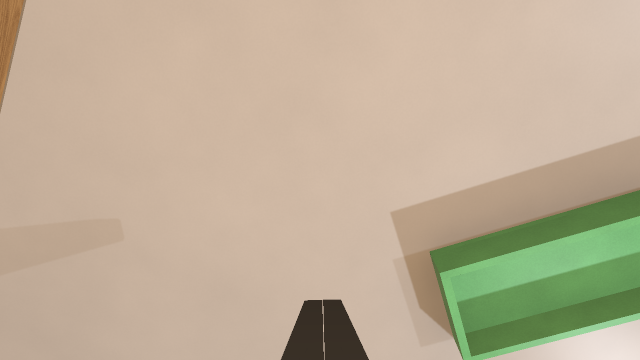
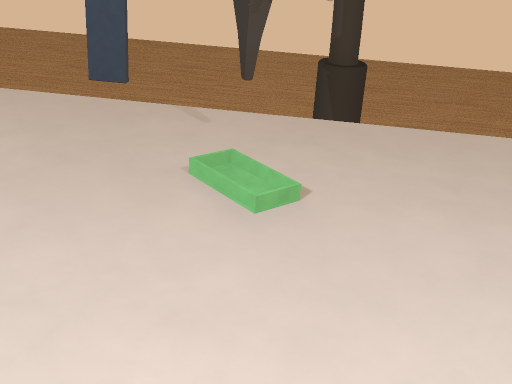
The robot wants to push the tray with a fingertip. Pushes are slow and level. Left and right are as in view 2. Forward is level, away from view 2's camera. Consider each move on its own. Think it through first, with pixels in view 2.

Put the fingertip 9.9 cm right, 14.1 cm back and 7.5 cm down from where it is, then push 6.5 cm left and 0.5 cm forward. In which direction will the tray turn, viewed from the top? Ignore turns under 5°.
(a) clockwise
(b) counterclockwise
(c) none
Center of mass: (242, 181)
Path: (338, 192) to (274, 186)
Looking along the push, its line passes 0.9 cm left of the center of mass.
Pushing on the left turns it clockwise.
Answer: a

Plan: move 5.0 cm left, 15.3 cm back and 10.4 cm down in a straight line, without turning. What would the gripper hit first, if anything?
Path of the gripper's tip: (246, 79) to (190, 214)
Height above the table: 8.2 cm to -2.2 cm
After 13.6 cm, a finger hits the tray at (205, 165).
Answer: The tray

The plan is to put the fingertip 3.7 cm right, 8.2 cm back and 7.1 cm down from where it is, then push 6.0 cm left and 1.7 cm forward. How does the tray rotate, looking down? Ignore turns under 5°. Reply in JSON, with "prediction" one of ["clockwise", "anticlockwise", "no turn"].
Center of mass: (242, 181)
Path: (276, 163) to (222, 154)
Looking along the push, its line passes 5.1 cm right of the center of mass.
Pushing on the right turns it counterclockwise.
Answer: {"prediction": "anticlockwise"}

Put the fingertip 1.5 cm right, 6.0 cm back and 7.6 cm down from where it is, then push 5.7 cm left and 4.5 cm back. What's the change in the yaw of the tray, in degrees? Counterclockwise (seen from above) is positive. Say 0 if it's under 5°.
Center of mass: (242, 181)
Path: (255, 159) to (202, 171)
Looking along the push, its line passes 4.3 cm right of the center of mass.
Pushing on the right turns it counterclockwise.
Answer: 40

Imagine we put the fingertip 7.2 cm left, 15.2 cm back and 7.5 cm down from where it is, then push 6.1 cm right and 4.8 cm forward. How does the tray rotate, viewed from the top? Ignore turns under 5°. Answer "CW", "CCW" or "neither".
Center of mass: (242, 181)
Path: (169, 186) to (231, 171)
Looking along the push, its line passes 2.4 cm left of the center of mass.
Pushing on the left turns it clockwise.
Answer: CW

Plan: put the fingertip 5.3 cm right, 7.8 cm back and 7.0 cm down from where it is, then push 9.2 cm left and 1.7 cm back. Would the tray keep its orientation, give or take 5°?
Center of mass: (242, 181)
Path: (290, 162) to (206, 162)
Looking along the push, its line passes 3.7 cm right of the center of mass.
Pushing on the right turns it counterclockwise.
Answer: No

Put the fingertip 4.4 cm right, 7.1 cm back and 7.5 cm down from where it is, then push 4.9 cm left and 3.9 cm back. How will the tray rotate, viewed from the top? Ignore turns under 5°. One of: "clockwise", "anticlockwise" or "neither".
Center of mass: (242, 181)
Path: (281, 163) to (237, 174)
Looking along the push, its line passes 1.6 cm right of the center of mass.
Pushing on the right turns it counterclockwise.
Answer: anticlockwise

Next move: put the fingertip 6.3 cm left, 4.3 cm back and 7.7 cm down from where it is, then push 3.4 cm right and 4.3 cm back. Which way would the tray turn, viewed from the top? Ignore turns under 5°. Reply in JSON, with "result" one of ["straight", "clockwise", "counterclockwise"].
Center of mass: (242, 181)
Path: (188, 151) to (215, 166)
The line of the push goes through the center of mass.
That leaves almost no lever to turn it.
Answer: {"result": "straight"}
